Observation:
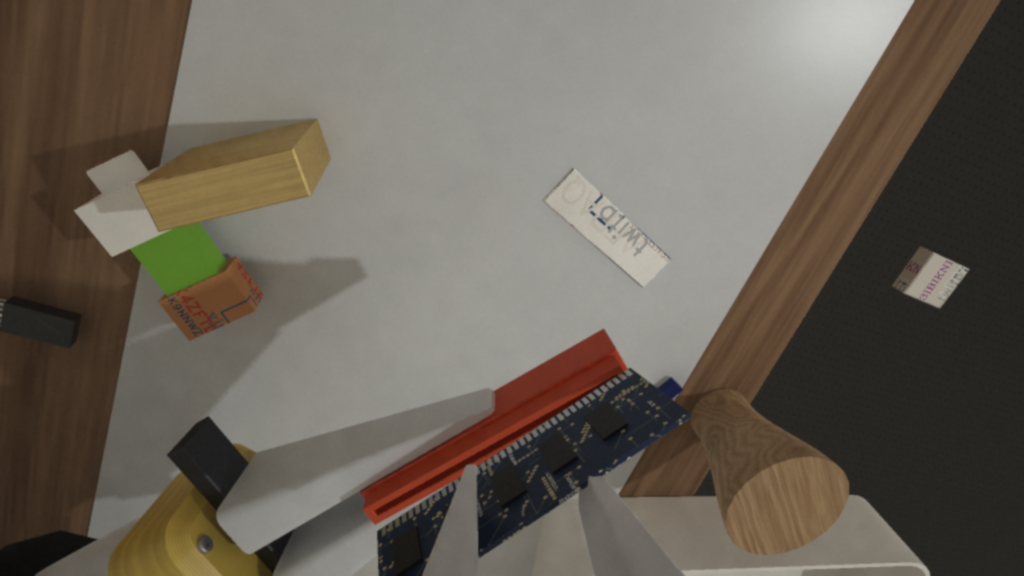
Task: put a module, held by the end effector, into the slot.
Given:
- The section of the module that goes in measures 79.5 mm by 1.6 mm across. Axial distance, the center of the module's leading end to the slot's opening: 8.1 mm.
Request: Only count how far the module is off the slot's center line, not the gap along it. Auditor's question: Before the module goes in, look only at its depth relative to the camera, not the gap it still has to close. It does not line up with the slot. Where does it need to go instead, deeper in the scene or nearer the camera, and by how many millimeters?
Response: Deeper in the scene, 3.9 mm
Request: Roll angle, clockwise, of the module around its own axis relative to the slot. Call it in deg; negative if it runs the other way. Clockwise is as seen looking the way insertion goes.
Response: 2
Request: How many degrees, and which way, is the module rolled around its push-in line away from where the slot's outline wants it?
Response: 2° clockwise.
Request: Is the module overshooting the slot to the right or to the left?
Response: right
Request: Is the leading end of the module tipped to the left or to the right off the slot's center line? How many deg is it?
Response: 10 degrees left
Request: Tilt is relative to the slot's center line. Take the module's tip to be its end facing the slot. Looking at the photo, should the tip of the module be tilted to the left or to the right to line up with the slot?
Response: To the right.
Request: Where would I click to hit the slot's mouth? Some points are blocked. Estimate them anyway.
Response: (494, 447)
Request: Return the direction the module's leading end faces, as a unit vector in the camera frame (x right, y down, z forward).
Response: [-0.24, -0.19, 0.95]
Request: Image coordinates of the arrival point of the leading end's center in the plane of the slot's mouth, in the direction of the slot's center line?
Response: (506, 433)
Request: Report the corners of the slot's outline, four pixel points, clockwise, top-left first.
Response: (377, 509), (612, 377), (615, 382), (381, 514)
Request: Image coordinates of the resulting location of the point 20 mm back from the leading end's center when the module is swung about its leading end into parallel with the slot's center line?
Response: (513, 494)
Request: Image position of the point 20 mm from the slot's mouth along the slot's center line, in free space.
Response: (497, 489)
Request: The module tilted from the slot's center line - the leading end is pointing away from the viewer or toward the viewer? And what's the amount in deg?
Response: 4 degrees away
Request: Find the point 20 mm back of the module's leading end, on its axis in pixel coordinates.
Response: (527, 486)
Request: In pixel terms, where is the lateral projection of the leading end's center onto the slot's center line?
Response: (495, 463)
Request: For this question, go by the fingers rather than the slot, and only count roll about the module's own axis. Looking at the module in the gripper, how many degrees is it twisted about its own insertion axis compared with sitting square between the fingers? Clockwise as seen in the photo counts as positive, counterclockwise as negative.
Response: -30°
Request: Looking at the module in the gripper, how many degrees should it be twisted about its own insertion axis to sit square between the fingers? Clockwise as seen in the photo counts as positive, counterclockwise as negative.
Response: 30°
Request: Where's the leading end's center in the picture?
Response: (508, 448)
